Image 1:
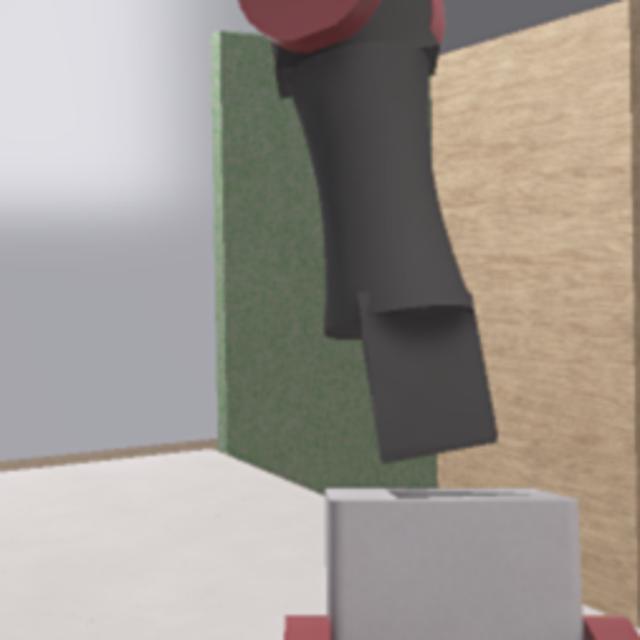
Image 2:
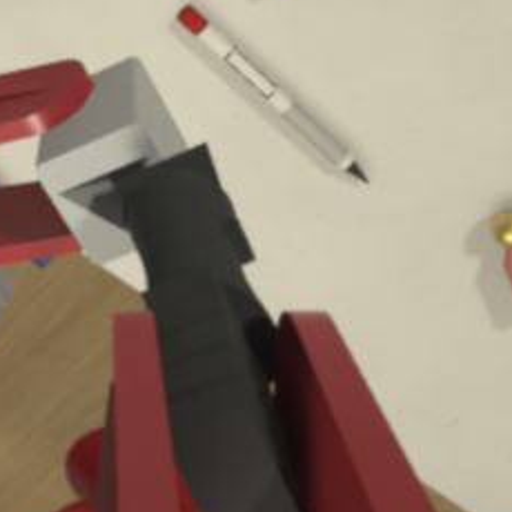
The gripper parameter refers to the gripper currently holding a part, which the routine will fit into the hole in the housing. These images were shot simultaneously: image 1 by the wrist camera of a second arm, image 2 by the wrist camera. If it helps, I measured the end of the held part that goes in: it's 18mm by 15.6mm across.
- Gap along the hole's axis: 4.4 mm
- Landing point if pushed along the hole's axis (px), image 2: (172, 169)
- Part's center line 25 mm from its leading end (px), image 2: (186, 243)

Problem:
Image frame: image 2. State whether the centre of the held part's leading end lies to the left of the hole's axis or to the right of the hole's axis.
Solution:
Right

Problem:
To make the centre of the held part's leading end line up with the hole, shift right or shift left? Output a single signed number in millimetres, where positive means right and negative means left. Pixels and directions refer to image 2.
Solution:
-11.2
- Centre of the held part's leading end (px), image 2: (173, 181)
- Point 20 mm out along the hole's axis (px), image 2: (116, 261)
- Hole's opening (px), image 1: (441, 494)
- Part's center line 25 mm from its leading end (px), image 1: (390, 272)
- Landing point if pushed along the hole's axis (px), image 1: (421, 488)

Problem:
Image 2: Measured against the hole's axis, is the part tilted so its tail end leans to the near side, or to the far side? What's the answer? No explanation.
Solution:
Near side
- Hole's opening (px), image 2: (116, 197)

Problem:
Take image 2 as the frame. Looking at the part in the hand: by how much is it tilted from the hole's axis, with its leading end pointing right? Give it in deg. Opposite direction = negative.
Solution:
-2
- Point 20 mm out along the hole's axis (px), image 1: (437, 326)

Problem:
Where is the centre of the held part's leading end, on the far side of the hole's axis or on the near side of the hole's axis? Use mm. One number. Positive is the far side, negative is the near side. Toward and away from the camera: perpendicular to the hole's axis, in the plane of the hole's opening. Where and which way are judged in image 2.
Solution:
-6.0

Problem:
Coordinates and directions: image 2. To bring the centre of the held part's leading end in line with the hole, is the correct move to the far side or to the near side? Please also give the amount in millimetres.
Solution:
6.0 mm to the far side

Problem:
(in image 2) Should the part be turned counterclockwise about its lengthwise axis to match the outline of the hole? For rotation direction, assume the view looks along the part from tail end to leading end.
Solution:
Yes
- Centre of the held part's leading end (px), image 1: (421, 454)

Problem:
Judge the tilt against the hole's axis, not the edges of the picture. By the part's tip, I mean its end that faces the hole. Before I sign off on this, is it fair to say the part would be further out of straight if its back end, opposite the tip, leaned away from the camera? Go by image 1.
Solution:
Yes
